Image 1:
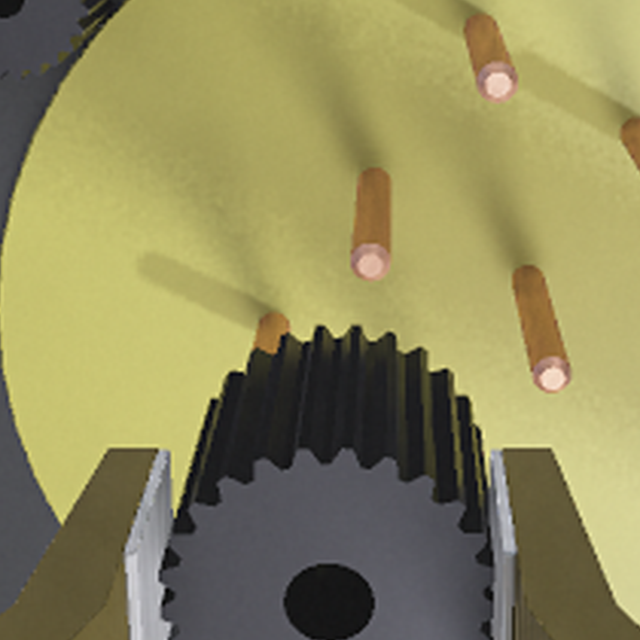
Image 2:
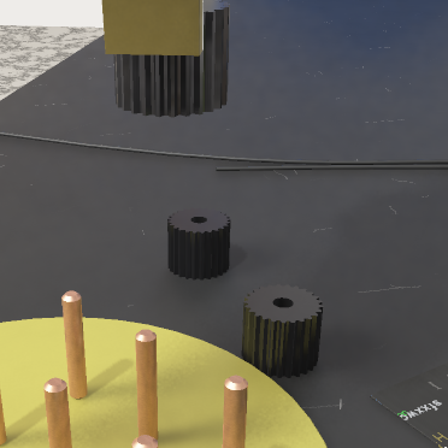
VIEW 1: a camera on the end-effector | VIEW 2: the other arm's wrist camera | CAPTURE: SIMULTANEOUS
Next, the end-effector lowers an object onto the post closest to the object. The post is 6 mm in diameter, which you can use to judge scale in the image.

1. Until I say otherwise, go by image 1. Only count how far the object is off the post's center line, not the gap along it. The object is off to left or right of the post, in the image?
Left

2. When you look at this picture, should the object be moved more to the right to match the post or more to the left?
right

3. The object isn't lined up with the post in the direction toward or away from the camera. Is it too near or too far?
Too near

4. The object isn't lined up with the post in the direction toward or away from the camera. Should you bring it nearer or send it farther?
Farther
